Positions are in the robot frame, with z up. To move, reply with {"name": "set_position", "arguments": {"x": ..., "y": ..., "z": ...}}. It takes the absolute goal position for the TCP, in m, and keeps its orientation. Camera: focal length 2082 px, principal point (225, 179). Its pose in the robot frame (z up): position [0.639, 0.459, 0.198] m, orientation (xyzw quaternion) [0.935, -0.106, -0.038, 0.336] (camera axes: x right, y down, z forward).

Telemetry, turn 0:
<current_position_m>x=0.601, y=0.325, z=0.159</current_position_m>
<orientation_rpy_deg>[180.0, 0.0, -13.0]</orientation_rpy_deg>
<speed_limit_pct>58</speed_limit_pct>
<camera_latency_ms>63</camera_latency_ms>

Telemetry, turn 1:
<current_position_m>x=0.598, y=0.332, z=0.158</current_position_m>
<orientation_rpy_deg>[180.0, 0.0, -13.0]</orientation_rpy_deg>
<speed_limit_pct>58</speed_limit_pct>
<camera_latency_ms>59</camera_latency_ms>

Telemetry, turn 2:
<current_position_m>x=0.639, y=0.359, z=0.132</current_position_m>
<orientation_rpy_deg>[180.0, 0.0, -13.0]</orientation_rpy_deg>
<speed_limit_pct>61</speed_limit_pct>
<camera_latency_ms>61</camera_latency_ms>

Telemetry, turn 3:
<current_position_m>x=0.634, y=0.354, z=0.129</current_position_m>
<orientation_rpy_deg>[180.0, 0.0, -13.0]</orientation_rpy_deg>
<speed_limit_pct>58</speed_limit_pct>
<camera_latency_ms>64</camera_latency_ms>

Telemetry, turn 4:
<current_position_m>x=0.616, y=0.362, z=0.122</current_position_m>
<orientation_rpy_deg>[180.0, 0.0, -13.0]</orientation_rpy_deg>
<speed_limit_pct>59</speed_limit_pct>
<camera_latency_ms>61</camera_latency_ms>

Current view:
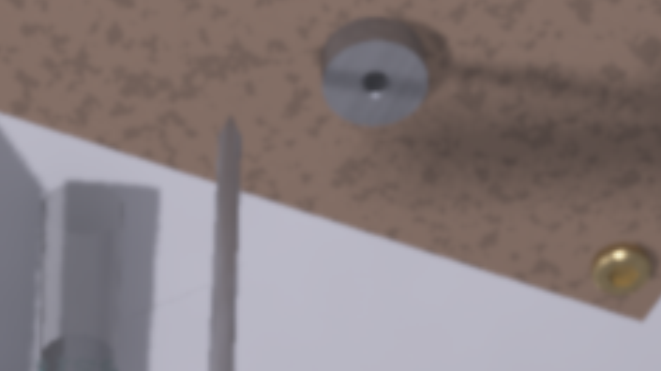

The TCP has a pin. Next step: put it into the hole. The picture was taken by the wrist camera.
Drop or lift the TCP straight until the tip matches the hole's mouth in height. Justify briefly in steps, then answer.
Now at x=0.616, y=0.362, z=0.122
Move by x=0.000, y=0.000, z=-0.007
x: 0.616 + 0.000 = 0.616
y: 0.362 + 0.000 = 0.362
z: 0.122 - 0.007 = 0.115
Answer: {"name": "set_position", "arguments": {"x": 0.616, "y": 0.362, "z": 0.115}}
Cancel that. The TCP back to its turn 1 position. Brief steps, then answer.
Now at x=0.616, y=0.362, z=0.122
Move by x=-0.018, y=-0.030, z=0.036
x: 0.616 - 0.018 = 0.598
y: 0.362 - 0.030 = 0.332
z: 0.122 + 0.036 = 0.158
Answer: {"name": "set_position", "arguments": {"x": 0.598, "y": 0.332, "z": 0.158}}
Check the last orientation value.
[180.0, 0.0, -13.0]
